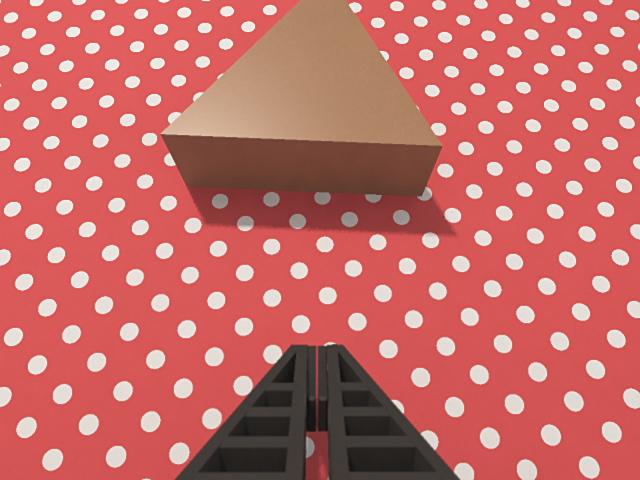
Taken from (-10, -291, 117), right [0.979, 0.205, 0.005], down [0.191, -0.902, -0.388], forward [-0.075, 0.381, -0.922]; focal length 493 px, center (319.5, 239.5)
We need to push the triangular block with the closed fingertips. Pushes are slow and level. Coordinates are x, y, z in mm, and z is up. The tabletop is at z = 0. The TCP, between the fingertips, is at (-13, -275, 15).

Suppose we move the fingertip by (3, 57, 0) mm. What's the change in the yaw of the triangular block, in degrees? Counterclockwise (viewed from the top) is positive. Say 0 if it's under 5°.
18

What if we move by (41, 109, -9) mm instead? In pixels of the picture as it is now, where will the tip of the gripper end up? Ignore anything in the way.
(527, 30)
